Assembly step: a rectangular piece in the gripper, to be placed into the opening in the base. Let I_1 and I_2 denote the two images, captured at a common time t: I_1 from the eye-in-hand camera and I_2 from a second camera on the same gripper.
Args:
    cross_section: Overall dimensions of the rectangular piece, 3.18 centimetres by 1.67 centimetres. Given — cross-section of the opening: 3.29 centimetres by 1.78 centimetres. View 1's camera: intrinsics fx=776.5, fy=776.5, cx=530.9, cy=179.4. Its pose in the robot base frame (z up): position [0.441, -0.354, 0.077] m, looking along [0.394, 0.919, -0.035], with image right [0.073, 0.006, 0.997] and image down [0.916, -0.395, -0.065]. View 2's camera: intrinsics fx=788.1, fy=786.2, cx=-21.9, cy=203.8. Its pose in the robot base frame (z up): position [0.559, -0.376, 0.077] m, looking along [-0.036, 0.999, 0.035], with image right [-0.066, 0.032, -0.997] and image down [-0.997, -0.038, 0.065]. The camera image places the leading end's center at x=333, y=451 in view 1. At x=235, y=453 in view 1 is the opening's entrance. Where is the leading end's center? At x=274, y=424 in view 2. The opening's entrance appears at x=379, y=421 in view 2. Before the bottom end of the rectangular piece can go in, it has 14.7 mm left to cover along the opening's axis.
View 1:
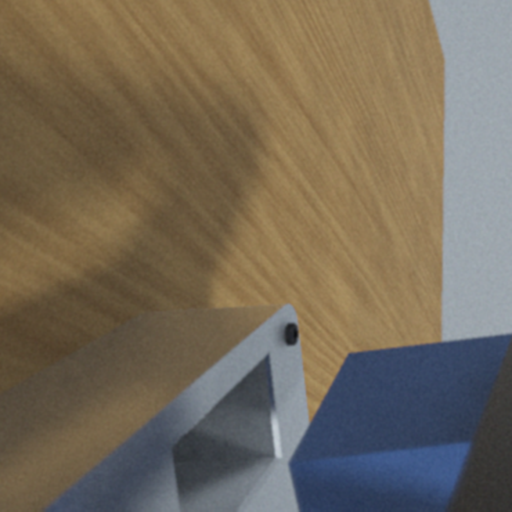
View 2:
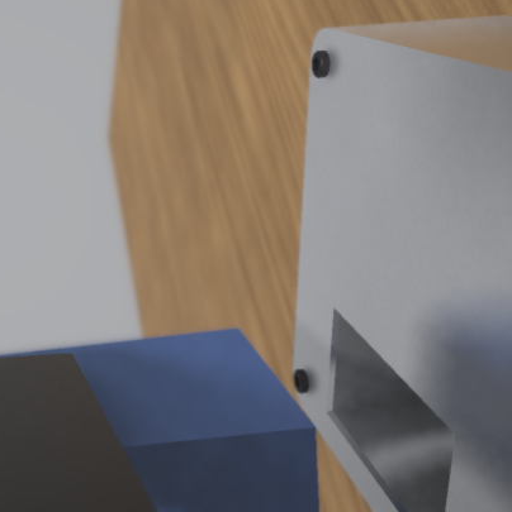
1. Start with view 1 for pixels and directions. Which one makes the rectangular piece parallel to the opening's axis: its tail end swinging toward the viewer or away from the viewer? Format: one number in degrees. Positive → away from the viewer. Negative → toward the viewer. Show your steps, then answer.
If it were straight, the rectangular piece would be seen about 73° from end-on
It's seen about 72° from end-on
Its tail end leans 73 - 72 = 1° toward the viewer, so its leading end points away from the viewer
Final answer: 1
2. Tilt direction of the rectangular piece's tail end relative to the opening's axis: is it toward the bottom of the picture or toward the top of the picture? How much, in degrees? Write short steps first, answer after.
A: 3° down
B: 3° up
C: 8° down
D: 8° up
Leading end at x=333, y=451
10 mm back along its center line: x=399, y=443
If it were straight, that would be at x=399, y=448
The difference has a component of 4.1 px toward the top of the picture
At about 7.14 px/mm, that's 4.1 / 7.14 = 0.6 mm
Its tail end leans asin(0.6 / 10) = 3° that way, so its leading end points toward the bottom of the picture
Final answer: B
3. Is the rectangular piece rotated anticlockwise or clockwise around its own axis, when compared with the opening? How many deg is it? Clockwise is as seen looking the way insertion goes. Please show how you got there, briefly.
Across its leading end, its midline runs from x=322, y=400 to x=343, y=501
Matched to the opening, that would run from x=323, y=398 to x=342, y=504
So it's rolled about 5° anticlockwise
Final answer: 5° anticlockwise
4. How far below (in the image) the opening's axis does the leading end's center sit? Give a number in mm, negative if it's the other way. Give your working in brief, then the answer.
Leading end at x=333, y=451, opening at x=235, y=453
Gap along the axis ≈ 14.7 mm
Pushed straight in, it lands at x=235, y=456
Its miss has a component of 3.3 px toward the bottom of the picture
Scale that way ≈ 7.13 px/mm
Offset = 3.3 / 7.13 = 0.5 mm
Final answer: 0.5
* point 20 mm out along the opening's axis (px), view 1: x=368, y=446
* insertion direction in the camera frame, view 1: [-1.00, 0.06, 0.03]
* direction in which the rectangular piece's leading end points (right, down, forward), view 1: [-0.99, 0.13, 0.04]
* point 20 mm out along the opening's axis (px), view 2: x=236, y=429
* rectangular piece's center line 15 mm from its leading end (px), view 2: x=168, y=435
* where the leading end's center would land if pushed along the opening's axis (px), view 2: x=380, y=418
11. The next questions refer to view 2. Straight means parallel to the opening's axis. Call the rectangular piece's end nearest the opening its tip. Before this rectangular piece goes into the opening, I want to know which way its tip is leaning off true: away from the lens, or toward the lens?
Toward the lens
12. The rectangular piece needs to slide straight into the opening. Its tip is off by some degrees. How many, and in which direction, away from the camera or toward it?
2 degrees, toward the camera.
